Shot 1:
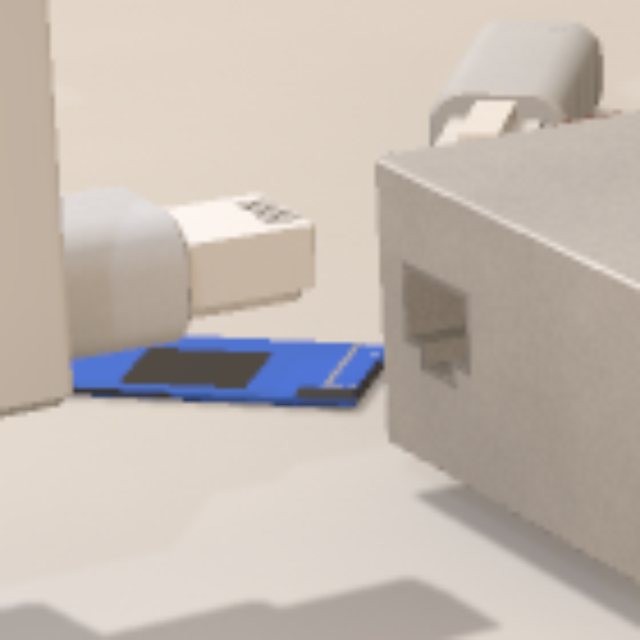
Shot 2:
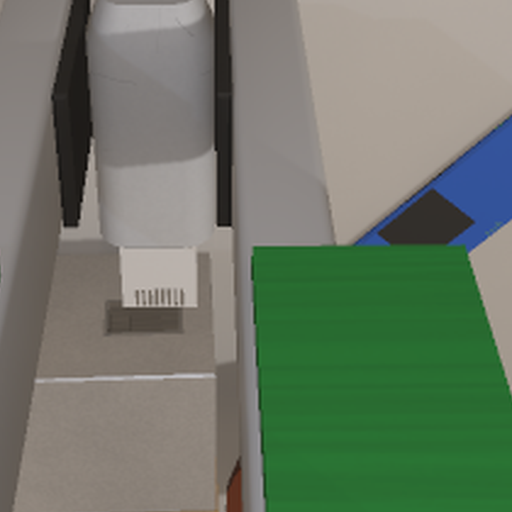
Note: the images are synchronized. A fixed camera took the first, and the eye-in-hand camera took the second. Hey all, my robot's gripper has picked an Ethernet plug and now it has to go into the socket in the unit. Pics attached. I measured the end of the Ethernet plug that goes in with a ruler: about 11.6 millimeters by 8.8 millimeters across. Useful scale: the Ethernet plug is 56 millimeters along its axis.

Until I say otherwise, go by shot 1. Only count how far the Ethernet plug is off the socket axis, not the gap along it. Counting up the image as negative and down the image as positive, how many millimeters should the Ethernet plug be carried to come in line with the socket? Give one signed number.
+10.4 mm

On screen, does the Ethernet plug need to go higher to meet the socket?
No

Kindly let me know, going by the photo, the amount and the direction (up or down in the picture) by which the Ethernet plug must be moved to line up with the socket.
Down, 10.4 mm
